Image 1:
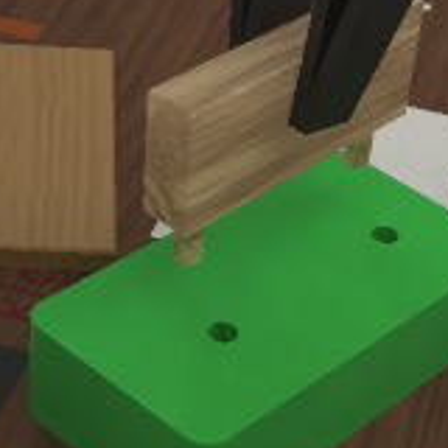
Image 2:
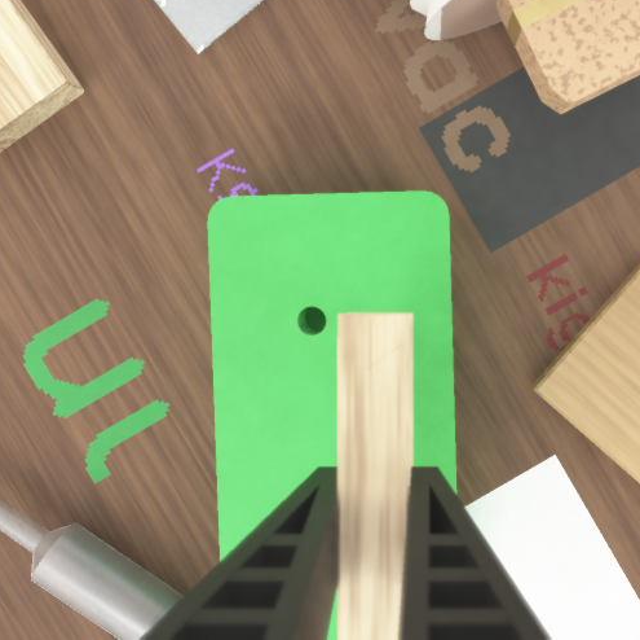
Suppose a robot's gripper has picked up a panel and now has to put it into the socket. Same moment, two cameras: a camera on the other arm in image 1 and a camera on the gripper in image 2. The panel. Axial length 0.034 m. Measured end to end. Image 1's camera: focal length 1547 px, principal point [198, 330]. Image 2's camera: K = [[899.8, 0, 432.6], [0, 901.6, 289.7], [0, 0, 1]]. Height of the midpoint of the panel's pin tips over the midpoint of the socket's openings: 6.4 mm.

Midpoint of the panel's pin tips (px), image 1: [275, 208]
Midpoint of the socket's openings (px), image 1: [308, 281]
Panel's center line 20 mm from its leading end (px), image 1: [285, 114]
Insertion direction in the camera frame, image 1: [-0.09, 0.76, 0.64]
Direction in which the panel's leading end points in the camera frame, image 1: [-0.05, 0.74, 0.67]
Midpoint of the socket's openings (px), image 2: [315, 440]
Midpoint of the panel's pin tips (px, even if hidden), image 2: [386, 472]
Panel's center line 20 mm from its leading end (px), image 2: [379, 496]
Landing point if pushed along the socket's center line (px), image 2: [387, 463]
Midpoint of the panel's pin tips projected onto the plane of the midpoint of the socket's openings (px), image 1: [271, 236]

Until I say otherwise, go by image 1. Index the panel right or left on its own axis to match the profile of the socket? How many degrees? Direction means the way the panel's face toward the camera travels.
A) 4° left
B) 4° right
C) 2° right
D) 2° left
C

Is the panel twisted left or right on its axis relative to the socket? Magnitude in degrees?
2° left

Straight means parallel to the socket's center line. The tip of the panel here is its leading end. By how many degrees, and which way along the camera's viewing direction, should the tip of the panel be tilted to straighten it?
2° toward the camera

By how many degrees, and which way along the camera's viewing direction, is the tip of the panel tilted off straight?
2° away from the camera

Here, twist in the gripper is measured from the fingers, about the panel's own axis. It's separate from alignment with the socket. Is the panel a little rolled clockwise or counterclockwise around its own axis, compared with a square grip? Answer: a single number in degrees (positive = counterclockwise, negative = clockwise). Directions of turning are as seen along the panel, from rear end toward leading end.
0

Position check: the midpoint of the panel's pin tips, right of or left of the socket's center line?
Left

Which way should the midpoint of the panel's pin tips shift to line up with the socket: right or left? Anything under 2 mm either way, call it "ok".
Right

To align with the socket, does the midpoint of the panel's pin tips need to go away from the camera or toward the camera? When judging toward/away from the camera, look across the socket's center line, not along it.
Toward

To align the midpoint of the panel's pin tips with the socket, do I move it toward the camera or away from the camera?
Toward

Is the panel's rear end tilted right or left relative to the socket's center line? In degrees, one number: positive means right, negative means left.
-2
